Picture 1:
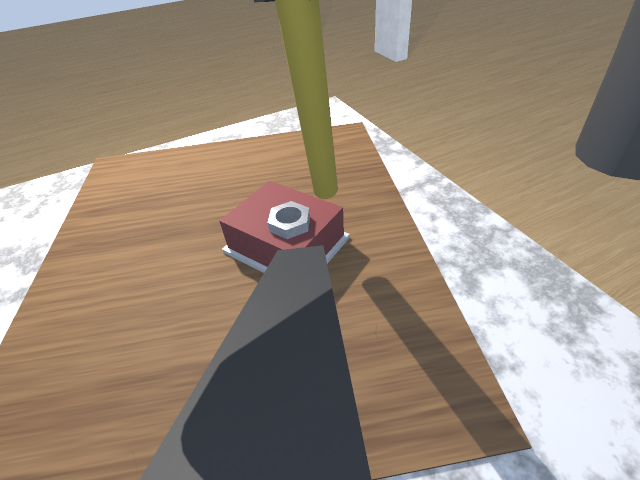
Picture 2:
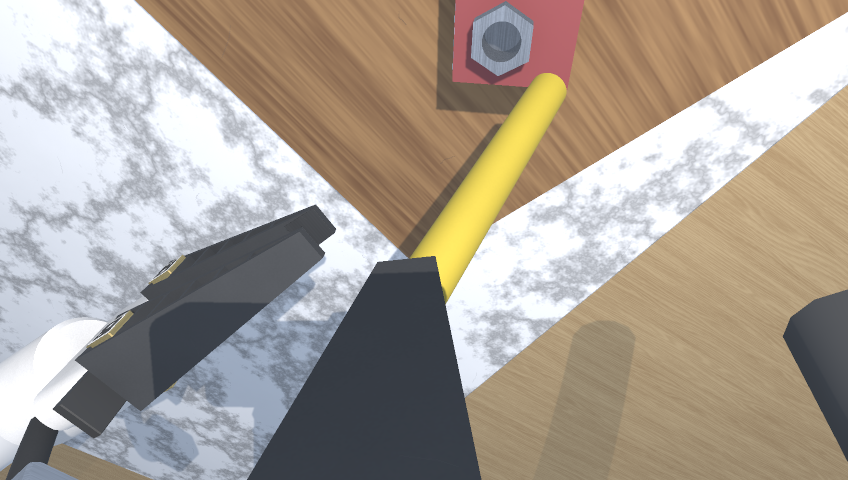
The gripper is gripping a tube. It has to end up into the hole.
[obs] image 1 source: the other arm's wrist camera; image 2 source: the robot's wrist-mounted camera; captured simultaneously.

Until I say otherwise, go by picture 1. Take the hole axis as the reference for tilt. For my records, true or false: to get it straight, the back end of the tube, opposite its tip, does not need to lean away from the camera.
False
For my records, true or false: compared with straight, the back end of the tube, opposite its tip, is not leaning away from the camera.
True
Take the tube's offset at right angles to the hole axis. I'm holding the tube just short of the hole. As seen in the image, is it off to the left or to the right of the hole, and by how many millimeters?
To the right, 26 mm
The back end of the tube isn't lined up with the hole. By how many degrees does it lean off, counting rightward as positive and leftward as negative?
-3.9°
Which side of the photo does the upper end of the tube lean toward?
The left.
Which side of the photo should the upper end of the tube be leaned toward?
The right.
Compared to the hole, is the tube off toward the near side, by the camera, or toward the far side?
Toward the far side, 8 mm.
